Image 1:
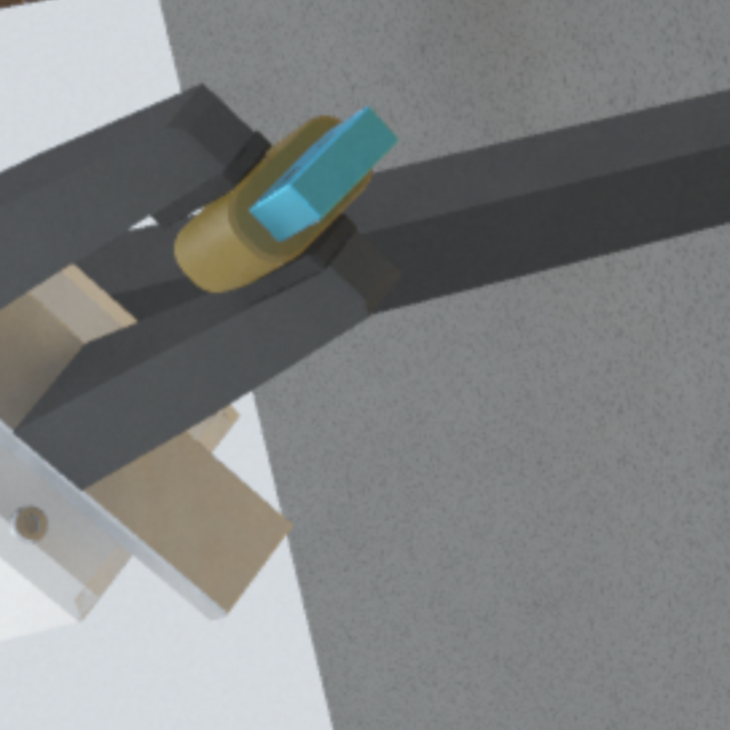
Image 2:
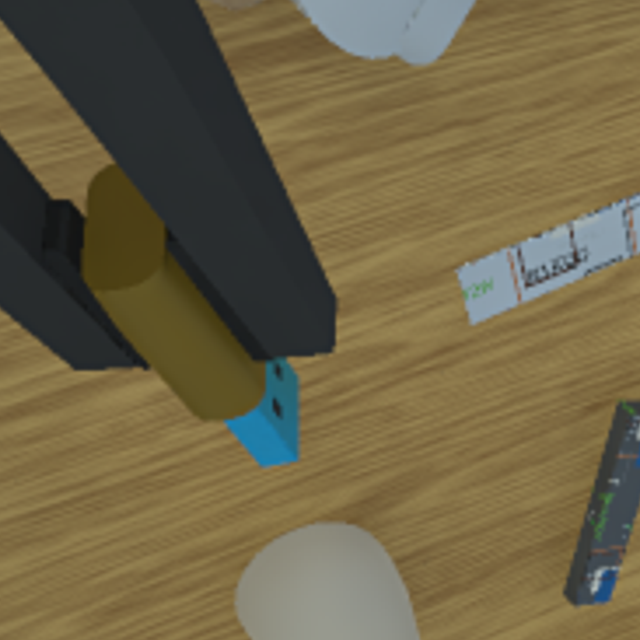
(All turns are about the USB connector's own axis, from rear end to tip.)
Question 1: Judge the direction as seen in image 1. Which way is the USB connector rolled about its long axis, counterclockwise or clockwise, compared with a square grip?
clockwise
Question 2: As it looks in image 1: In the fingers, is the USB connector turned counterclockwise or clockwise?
clockwise
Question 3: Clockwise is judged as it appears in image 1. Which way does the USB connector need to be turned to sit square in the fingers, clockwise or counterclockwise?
counterclockwise
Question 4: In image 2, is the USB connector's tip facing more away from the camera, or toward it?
away
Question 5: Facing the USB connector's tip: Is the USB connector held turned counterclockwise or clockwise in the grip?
clockwise
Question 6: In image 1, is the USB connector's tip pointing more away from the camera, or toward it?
toward
